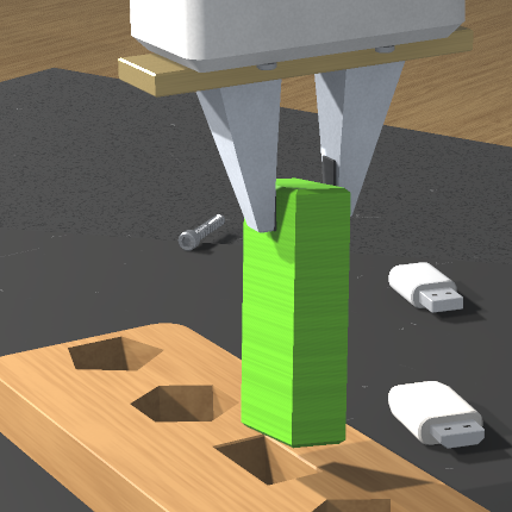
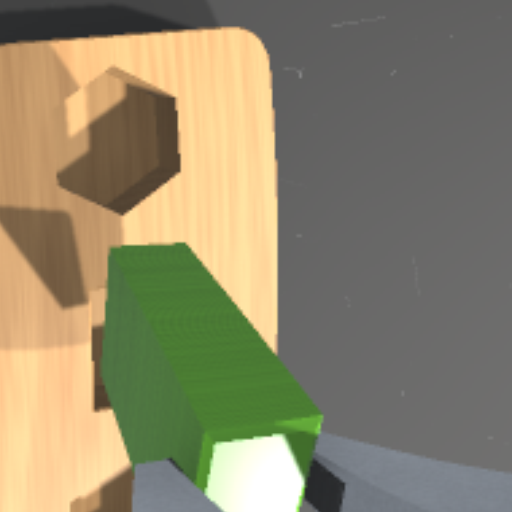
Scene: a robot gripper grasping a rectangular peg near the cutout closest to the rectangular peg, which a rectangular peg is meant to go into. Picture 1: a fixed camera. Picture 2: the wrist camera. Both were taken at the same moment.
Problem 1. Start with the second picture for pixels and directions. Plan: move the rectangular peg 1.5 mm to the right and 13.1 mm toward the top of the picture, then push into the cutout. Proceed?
No. That move goes the wrong way. Tilt the rectangular peg's back end 6° to the right and 8° toward the top of the picture, pivoting on its tip. Turn it 3° anticlockwise, as seen from its back end. Move the rectangular peg 1.5 mm to the right and 13.1 mm toward the bottom of the picture. Then push it straight in.
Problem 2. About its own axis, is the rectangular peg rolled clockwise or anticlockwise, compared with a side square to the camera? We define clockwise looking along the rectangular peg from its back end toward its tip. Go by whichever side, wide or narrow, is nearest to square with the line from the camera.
Clockwise
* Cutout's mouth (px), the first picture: (266, 458)
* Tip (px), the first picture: (292, 435)
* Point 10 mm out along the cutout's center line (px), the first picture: (265, 425)
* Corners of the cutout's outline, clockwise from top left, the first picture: (214, 446), (264, 434), (320, 471), (268, 484)
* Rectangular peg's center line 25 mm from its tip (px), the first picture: (293, 344)
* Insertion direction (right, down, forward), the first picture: [0.05, 0.95, 0.29]
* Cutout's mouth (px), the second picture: (127, 347)
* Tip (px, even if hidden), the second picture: (141, 307)
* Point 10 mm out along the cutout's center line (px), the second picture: (141, 361)
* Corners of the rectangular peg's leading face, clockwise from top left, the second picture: (113, 249), (178, 246), (167, 360), (105, 365)
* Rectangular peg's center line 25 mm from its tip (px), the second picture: (171, 364)
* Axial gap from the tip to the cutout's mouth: 11.9 mm
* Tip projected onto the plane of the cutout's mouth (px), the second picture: (123, 293)
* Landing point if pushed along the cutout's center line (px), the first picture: (292, 475)
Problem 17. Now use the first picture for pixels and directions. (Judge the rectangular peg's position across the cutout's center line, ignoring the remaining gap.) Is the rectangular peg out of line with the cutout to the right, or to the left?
right
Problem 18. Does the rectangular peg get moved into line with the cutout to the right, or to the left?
left
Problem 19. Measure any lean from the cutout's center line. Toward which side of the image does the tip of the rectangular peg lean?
Left
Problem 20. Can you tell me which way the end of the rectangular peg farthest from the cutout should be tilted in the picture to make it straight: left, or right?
Left
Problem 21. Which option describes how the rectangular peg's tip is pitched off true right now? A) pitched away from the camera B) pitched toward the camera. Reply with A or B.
B
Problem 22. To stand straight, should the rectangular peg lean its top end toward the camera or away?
toward
